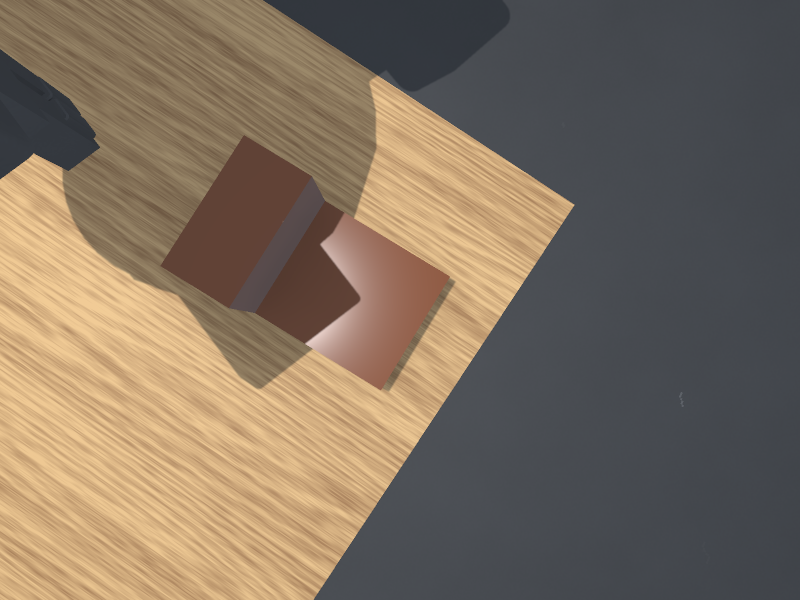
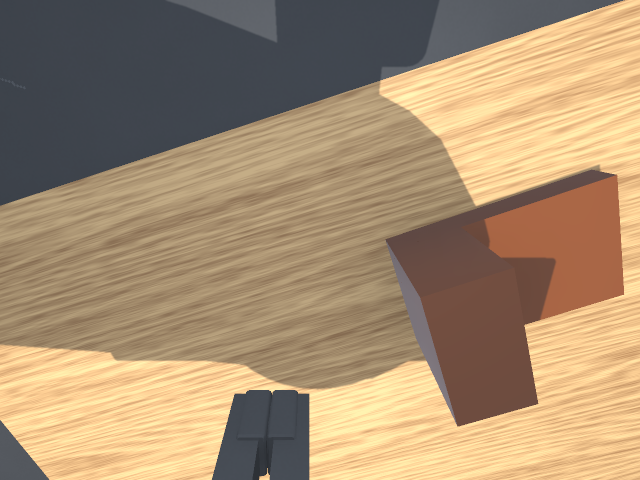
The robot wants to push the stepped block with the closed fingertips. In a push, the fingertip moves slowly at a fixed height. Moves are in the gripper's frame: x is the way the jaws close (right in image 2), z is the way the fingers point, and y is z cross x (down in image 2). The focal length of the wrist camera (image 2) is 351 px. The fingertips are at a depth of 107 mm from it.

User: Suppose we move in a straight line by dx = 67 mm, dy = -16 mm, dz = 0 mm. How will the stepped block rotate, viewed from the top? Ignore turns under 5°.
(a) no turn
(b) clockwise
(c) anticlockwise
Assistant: c

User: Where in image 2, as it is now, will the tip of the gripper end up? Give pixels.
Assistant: (500, 364)

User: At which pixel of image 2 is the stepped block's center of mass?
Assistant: (483, 291)

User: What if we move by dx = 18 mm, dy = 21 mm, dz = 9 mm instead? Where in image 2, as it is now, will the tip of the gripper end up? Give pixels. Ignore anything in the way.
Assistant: (329, 433)

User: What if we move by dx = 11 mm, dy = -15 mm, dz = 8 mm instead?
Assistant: (309, 348)

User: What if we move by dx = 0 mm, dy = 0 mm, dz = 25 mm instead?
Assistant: (279, 355)
